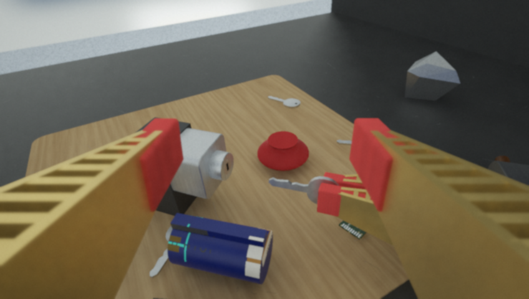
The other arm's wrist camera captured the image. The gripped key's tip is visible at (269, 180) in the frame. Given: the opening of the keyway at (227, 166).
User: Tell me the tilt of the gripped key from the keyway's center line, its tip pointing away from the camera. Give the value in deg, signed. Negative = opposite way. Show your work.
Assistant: If it were straight, the gripped key would be seen about 74° from end-on
It's seen about 80° from end-on
Its back end leans 80 - 74 = 6° away from the camera, so its tip points towards the camera
Answer: -6

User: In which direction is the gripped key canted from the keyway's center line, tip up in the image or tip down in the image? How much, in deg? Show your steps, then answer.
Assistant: Tip at (269, 180)
30 mm back along its center line: (307, 188)
If it were straight, that would be at (306, 189)
The difference has a component of 0.8 px up in the image
At about 1.33 px/mm, that's 0.8 / 1.33 = 0.6 mm
Its back end leans asin(0.6 / 30) = 1° that way, so its tip points down in the image
Answer: down, 1°
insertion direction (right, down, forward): [-0.94, -0.17, 0.31]
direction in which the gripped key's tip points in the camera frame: [-0.97, -0.17, 0.19]
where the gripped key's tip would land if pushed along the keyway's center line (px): (225, 171)
